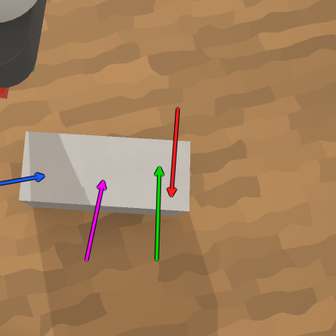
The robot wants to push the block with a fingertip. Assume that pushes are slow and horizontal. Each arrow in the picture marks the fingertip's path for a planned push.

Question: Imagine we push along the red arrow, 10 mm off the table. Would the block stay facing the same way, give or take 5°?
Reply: No.

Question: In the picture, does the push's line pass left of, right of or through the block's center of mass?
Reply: Right of it

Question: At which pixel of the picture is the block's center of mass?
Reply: [104, 177]

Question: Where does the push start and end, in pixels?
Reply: From [177, 108] to [171, 195]
